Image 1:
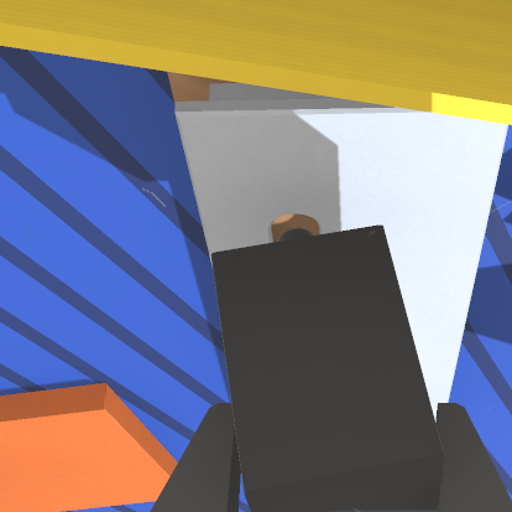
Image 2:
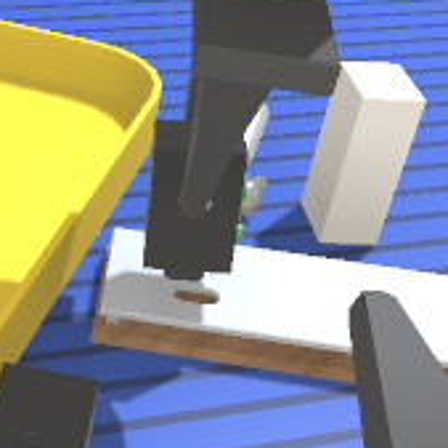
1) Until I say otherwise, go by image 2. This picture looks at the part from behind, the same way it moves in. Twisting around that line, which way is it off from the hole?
Counterclockwise.
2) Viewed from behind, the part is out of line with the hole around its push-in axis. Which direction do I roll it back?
Clockwise
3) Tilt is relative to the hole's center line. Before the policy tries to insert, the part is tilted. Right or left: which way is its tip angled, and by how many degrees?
Right, 4.5 degrees
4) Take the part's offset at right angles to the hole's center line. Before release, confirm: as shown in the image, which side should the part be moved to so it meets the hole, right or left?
Right
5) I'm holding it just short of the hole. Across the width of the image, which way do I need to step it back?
To the right.
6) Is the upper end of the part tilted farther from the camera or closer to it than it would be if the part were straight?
farther
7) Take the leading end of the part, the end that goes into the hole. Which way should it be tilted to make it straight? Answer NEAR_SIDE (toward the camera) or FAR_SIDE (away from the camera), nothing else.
FAR_SIDE
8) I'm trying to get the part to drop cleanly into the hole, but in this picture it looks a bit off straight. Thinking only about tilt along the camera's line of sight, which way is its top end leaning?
Away from the camera
